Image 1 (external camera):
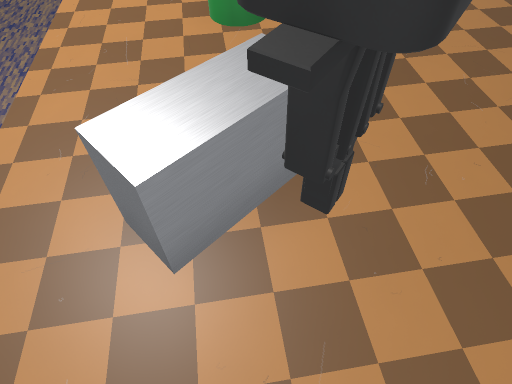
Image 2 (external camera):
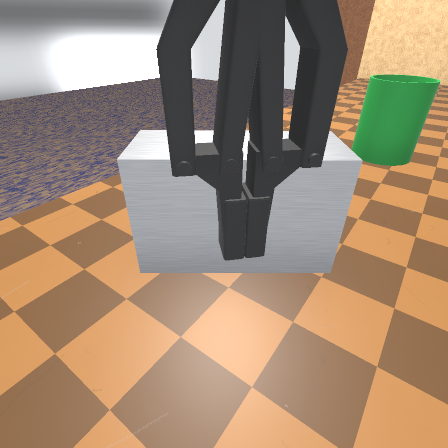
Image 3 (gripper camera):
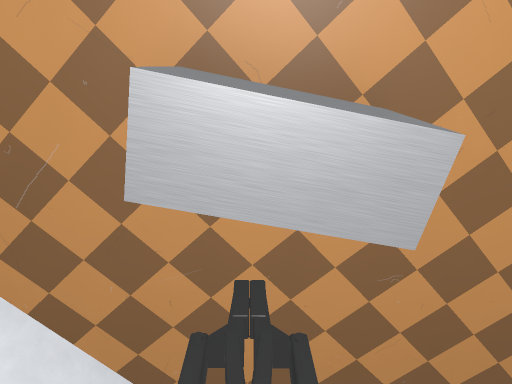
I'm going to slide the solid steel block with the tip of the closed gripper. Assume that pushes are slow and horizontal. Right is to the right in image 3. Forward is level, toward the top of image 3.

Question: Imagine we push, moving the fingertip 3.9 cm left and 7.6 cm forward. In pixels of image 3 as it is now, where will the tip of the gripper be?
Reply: (167, 162)

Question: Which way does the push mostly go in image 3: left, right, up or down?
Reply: up

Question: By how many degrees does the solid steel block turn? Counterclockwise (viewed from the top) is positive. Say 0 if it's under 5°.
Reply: -16

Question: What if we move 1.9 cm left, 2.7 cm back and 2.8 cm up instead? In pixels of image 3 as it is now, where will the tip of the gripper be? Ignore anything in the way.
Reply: (212, 369)

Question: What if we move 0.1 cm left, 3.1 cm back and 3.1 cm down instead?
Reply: (249, 297)
